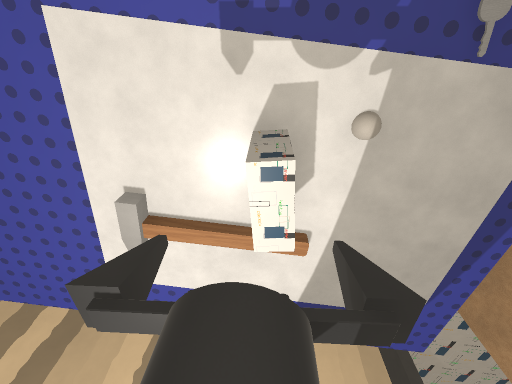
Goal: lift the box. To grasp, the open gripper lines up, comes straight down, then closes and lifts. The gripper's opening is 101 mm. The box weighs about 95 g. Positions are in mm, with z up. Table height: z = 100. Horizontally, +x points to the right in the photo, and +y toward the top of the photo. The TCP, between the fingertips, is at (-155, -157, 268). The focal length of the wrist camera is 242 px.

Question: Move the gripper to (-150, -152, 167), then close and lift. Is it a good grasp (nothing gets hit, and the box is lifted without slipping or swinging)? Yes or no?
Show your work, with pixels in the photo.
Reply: Open fingertips: (210, 168) and (315, 170)
Their height above the table: 67 mm
Way in: clear.
The fingers overlap it by 32 mm from their tips.
Width at the pads: 43 mm
Once gripped, the pads press on it head-on.
Weight: about 95 g
Center of mass: (272, 186), 27 mm horizontally from the middle of where it's gripped
The pads can hold that.
Answer: Yes

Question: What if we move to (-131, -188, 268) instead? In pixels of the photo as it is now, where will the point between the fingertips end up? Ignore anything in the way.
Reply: (285, 280)

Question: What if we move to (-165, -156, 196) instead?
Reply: (243, 186)
